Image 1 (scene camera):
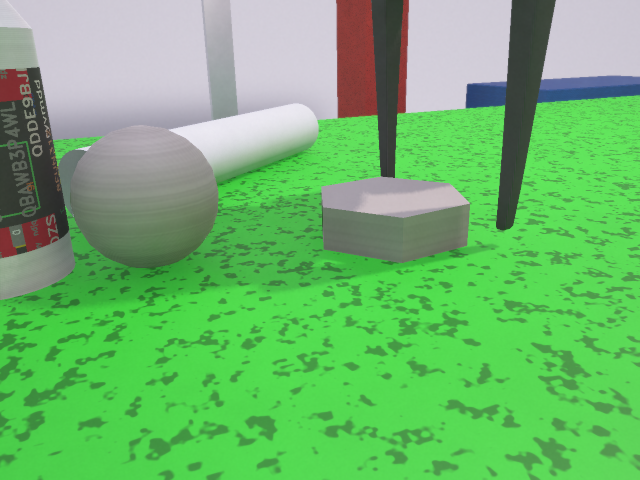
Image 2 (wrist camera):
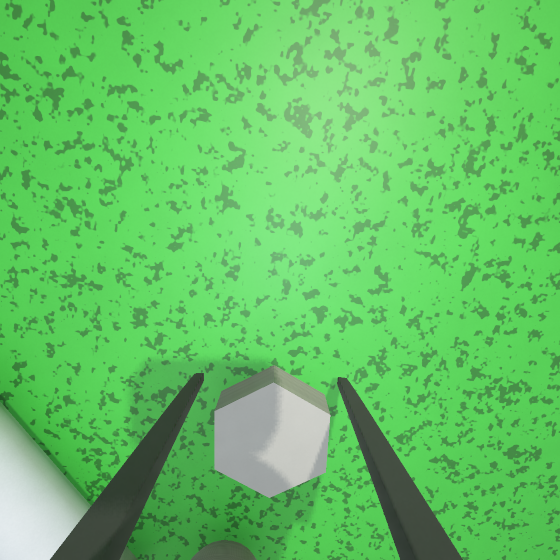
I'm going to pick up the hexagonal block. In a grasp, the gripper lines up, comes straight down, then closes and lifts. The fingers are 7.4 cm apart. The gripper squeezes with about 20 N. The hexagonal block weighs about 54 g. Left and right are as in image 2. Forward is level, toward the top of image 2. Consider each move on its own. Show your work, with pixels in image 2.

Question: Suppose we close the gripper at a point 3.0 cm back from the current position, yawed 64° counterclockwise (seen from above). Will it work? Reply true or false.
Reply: Open fingertips: (242, 475) and (302, 374)
Their height above the table: 0.7 cm
Way in: clear.
The fingers overlap it by 1.2 cm from their tips.
Width at the pads: 6.0 cm
Once gripped, the pads press on it about 5° from head-on.
Weight: about 54 g
Center of mass: (271, 430), 0.0 cm horizontally from the middle of where it's gripped
The pads can hold that.
Answer: true

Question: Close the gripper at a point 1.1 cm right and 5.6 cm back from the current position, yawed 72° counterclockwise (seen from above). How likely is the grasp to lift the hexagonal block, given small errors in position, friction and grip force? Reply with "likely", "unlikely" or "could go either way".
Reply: Open fingertips: (269, 515) and (312, 412)
Their height above the table: 0.7 cm
Way in: a finger hits the hexagonal block at (314, 419).
Answer: unlikely
